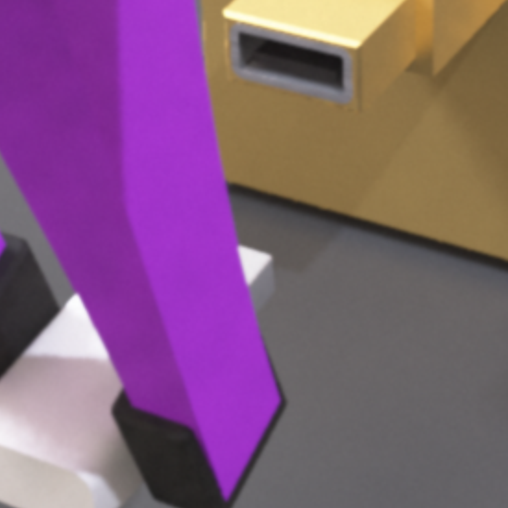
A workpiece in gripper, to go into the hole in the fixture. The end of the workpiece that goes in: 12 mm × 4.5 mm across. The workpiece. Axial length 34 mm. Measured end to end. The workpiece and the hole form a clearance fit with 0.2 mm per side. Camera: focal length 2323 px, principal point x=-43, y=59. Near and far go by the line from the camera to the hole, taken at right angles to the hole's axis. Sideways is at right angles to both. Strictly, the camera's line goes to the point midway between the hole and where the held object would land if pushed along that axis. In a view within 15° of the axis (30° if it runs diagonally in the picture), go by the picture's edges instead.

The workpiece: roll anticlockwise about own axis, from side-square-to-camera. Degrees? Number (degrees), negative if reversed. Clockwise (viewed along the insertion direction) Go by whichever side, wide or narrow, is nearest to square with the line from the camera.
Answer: 34.2
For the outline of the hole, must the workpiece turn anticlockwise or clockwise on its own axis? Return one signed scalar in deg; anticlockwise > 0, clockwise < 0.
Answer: 0.0
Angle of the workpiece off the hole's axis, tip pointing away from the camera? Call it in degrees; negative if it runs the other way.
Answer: -4.0
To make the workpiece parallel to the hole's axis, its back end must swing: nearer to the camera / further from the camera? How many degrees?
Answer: nearer, 4.0 degrees
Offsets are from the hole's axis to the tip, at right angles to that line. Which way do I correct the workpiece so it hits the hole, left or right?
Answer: left
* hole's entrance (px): x=290, y=63
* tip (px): x=219, y=256
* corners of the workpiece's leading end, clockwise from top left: x=163, y=221, x=273, y=254, x=276, y=291, x=167, y=257
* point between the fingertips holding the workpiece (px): x=110, y=410
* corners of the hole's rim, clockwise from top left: x=238, y=30, x=343, y=56, x=344, y=96, x=239, y=69
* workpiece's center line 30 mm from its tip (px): x=48, y=456
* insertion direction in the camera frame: [0.57, -0.46, 0.68]
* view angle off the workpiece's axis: 50.1 degrees
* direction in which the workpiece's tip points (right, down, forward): [0.57, -0.53, 0.63]
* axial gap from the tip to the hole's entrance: 28.1 mm
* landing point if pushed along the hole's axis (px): x=353, y=115
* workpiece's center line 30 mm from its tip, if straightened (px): x=47, y=435
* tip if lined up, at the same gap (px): x=151, y=197
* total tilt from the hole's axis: 4.8 degrees
